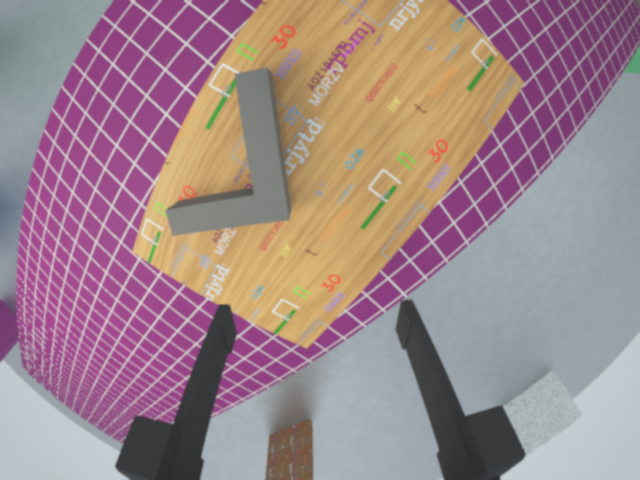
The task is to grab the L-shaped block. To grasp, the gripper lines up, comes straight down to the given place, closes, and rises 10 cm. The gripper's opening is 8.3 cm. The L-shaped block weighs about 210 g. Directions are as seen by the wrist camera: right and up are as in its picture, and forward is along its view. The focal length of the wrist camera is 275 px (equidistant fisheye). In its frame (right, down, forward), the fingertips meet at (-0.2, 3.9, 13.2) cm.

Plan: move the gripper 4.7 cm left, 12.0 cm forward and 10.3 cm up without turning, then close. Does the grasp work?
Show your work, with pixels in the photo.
Open fingertips: (226, 174) and (312, 170)
Their height above the table: 2.1 cm
Way in: clear.
The fingers overlap it by 1.3 cm from their tips.
Width at the pads: 3.0 cm
Once gripped, the pads press on it head-on.
Weight: about 210 g
Center of mass: (242, 173), 2.6 cm horizontally from the middle of where it's gripped
The pads can hold that.
Answer: Yes
